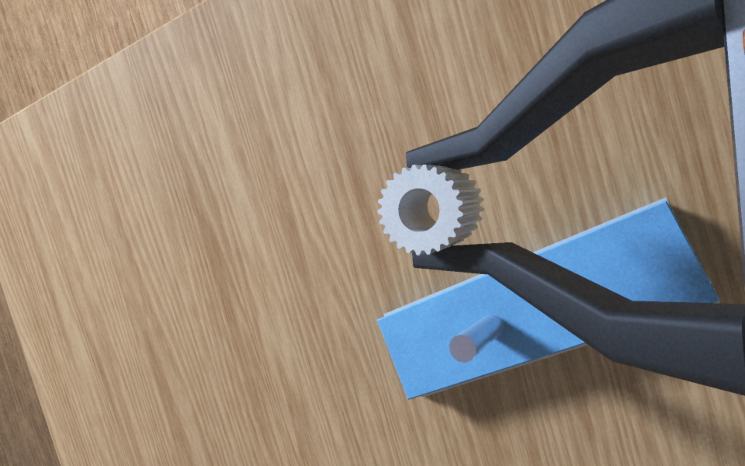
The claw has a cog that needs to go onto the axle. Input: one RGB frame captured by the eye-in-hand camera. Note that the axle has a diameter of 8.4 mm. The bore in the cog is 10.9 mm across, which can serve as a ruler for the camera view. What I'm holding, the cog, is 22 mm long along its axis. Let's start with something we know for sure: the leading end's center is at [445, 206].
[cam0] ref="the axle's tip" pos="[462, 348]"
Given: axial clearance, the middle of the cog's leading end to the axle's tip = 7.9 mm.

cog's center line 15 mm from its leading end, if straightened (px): [427, 203]
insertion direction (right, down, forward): [0.45, 0.00, 0.89]
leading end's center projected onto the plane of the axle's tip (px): [453, 207]
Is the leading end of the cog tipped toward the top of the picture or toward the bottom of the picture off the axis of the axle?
up
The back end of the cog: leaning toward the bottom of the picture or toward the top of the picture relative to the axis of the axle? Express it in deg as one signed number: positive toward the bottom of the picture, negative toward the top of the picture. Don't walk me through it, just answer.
5.5
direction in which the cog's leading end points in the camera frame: [0.43, -0.10, 0.90]
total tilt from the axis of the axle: 5.6°
